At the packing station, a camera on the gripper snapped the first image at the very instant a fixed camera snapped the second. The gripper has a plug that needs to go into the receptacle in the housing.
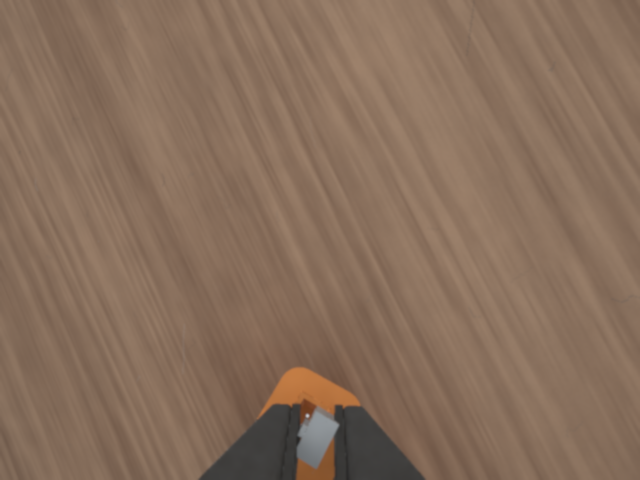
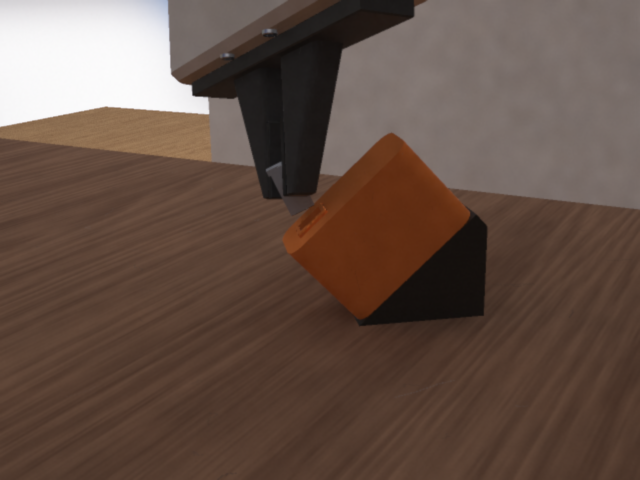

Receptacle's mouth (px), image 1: x=304, y=419
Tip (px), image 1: x=317, y=426
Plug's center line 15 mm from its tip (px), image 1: x=316, y=437
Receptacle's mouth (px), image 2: x=309, y=218
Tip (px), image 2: x=302, y=209
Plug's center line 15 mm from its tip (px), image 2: x=283, y=171
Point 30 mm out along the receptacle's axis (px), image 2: x=248, y=159
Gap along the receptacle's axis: 3 mm
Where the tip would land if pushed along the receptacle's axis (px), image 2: x=308, y=215
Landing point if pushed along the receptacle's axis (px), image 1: x=317, y=428

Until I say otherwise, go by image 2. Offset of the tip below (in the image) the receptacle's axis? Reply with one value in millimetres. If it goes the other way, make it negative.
-1

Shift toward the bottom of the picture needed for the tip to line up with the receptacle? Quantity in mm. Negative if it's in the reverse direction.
+1

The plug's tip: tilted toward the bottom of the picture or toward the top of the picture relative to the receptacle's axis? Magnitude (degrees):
Down, 19°

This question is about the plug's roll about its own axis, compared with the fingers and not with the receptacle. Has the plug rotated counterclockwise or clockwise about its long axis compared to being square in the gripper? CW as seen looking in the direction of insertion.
Clockwise

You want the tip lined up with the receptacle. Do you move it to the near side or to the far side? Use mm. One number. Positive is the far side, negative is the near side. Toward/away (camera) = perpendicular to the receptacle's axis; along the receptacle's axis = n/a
-4

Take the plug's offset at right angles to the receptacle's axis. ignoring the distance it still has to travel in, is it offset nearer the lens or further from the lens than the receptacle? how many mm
further from the lens, 4 mm

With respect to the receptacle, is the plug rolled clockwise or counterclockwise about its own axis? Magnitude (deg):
0°

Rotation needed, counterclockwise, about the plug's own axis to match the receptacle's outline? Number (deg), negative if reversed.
0

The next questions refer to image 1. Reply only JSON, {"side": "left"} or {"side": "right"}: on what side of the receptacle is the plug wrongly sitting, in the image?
{"side": "right"}
